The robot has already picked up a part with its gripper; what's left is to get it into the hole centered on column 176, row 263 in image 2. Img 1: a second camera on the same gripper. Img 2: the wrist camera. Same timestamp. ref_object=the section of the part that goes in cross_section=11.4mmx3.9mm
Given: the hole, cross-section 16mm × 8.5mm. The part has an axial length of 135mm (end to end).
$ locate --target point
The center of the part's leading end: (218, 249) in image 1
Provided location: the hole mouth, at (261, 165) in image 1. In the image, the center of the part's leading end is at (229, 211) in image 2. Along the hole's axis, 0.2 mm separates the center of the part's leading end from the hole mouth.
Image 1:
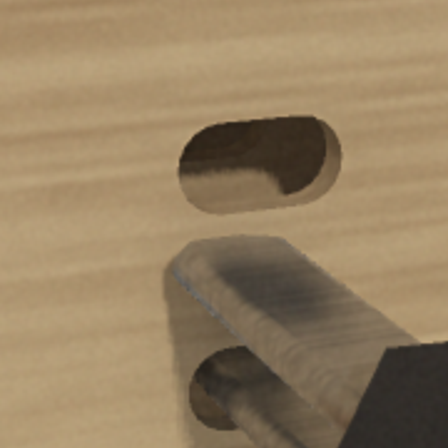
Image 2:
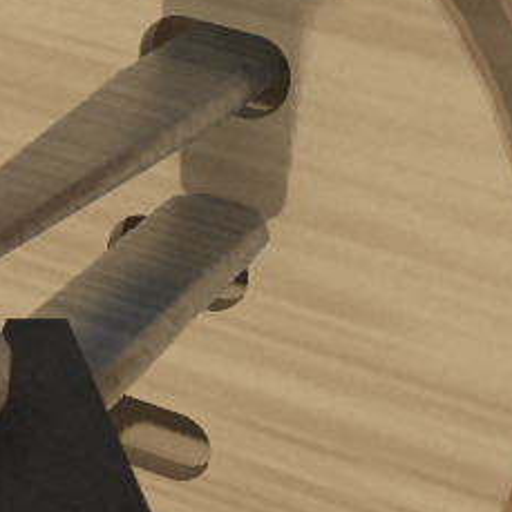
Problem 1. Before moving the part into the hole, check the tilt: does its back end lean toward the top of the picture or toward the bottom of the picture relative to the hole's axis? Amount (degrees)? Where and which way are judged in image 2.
0°
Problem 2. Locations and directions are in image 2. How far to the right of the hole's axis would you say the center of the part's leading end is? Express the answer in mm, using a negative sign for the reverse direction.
6
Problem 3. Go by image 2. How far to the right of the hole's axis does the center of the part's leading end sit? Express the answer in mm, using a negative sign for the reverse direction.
6
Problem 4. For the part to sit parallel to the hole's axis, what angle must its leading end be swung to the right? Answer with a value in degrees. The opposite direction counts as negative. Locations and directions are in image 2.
0
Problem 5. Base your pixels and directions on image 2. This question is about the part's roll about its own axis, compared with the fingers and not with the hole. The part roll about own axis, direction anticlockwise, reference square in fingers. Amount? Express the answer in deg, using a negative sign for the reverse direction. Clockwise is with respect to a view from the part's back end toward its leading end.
-8
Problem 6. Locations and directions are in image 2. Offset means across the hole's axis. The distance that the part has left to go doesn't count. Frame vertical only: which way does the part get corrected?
Toward the bottom
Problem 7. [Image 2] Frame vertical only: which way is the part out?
Toward the top
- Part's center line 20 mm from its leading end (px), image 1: (298, 316)
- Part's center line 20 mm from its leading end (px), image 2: (156, 278)
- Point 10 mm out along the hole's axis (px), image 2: (140, 296)
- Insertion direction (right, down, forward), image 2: [0.43, -0.40, 0.81]
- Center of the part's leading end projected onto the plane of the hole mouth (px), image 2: (229, 210)
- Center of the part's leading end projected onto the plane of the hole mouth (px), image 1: (217, 249)
